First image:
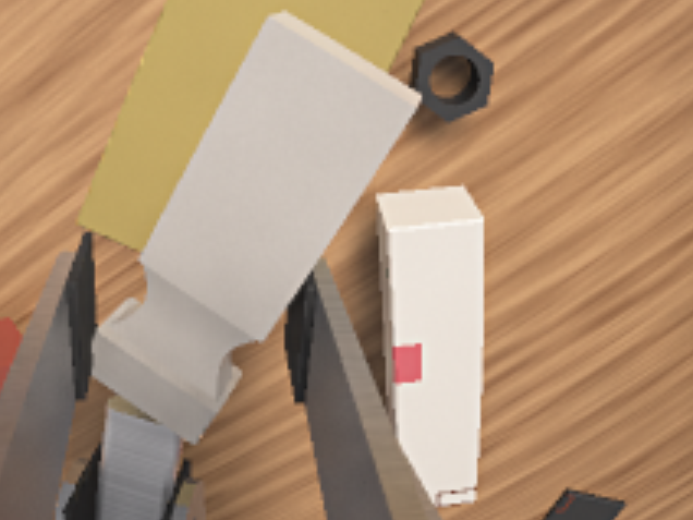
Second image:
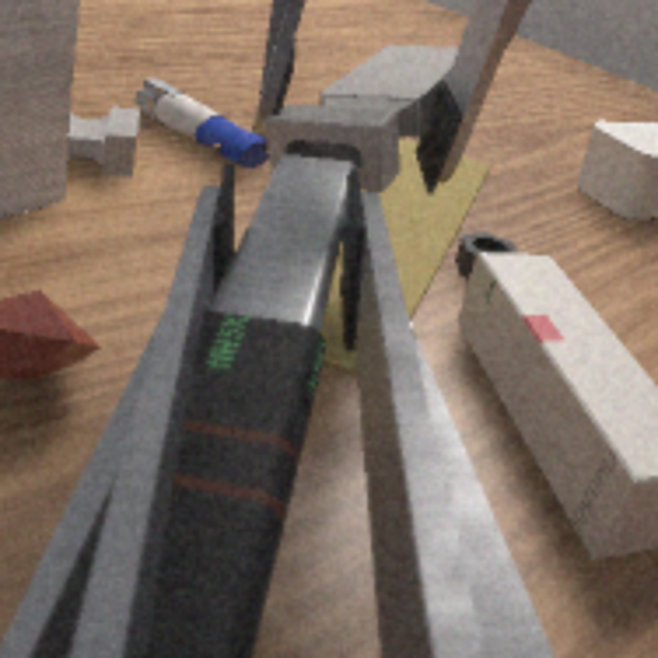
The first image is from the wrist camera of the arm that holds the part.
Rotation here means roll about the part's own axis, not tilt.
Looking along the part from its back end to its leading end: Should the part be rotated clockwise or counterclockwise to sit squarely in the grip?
counterclockwise

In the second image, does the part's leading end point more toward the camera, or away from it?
toward

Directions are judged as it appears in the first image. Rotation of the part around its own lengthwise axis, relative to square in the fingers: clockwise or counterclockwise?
clockwise

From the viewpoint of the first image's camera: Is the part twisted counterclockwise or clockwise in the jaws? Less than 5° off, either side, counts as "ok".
clockwise
